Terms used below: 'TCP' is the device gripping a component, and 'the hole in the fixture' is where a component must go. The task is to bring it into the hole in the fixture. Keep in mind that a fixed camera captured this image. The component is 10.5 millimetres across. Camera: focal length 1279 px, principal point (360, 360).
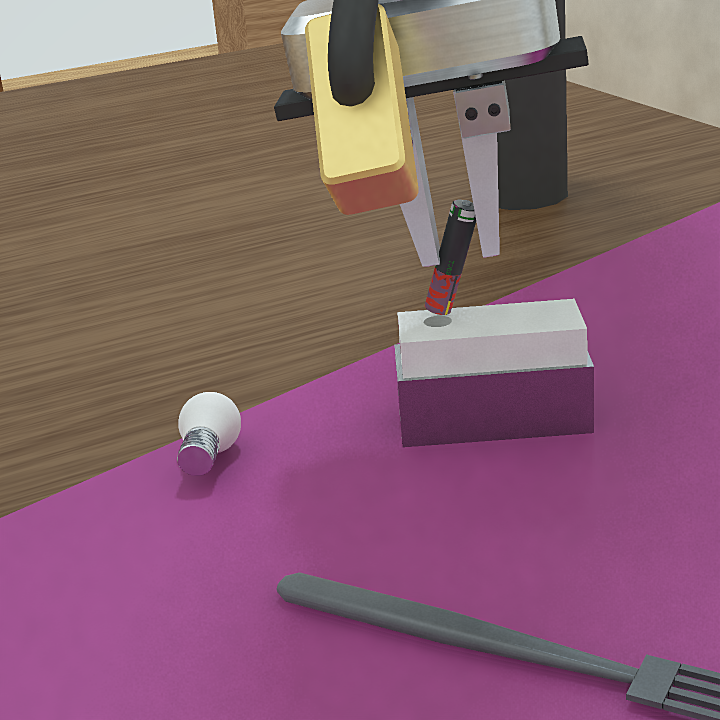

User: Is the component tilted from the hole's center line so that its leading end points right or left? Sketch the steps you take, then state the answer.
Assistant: Leading end at (437, 309)
30 mm back along its center line: (456, 239)
If it were straight, that would be at (433, 236)
The difference has a component of 23.3 px right
At about 2.66 px/mm, that's 23.3 / 2.66 = 8.8 mm
Its top leans asin(8.8 / 30) = 17° that way, so its leading end points left
=> Left
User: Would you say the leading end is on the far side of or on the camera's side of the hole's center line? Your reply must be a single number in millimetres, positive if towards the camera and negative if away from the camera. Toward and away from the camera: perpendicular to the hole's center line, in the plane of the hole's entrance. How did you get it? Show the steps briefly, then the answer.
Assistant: Leading end at (437, 309), hole at (437, 321)
Gap along the axis ≈ 3.8 mm
Pushed straight in, it lands at (438, 318)
Its miss has a component of 3.0 px away from the camera
Scale that way ≈ 1.04 px/mm
Offset = 3.0 / 1.04 = 2.9 mm
=> -2.9
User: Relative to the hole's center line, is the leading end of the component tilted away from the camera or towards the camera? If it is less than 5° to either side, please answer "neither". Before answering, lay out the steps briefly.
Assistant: If it were straight, the component would be seen about 67° from end-on
It's seen about 66° from end-on
Its top leans 67 - 66 = 1° towards the camera, so its leading end points away from the camera
=> neither
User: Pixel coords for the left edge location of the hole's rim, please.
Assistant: (423, 322)
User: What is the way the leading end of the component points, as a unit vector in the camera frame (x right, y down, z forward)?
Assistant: [-0.21, 0.86, 0.46]
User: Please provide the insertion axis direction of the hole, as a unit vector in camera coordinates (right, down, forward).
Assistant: [0.08, 0.90, 0.43]
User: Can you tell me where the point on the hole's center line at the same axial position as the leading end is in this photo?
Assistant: (437, 312)
